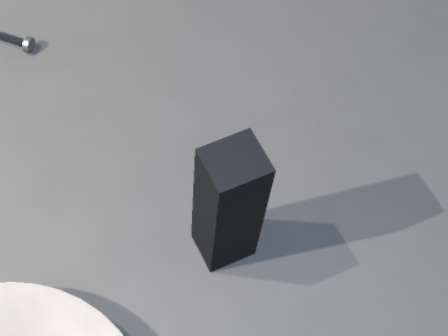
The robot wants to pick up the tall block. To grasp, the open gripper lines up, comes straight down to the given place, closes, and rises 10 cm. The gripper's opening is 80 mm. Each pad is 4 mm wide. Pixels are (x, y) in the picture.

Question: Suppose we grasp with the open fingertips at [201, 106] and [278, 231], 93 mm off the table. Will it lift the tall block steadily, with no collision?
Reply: Yes
